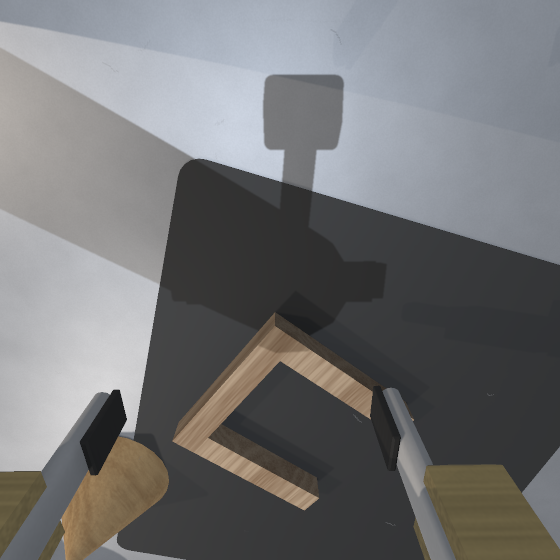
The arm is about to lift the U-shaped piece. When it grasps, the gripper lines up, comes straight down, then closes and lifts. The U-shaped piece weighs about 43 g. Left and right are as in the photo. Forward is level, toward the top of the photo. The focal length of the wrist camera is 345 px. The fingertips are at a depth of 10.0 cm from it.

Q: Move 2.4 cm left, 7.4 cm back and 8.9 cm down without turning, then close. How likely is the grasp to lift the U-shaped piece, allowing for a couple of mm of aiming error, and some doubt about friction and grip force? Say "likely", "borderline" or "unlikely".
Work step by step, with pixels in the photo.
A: Open fingertips: (165, 394) and (283, 392)
Their height above the table: 0.8 cm
Way in: clear.
The fingers overlap it by 0.8 cm from their tips.
Width at the pads: 2.8 cm
Once gripped, the pads press on it head-on.
Weight: about 43 g
Center of mass: (276, 412), 3.6 cm horizontally from the middle of where it's gripped
The pads can hold that.
Answer: likely

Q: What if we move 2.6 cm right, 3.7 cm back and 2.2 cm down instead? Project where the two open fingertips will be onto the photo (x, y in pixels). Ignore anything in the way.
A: (231, 436) and (415, 434)

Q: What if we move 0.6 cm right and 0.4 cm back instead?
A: (147, 413) and (391, 410)

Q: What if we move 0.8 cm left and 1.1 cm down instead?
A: (114, 379) and (338, 376)

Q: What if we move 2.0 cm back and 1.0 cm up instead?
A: (122, 484) and (372, 480)
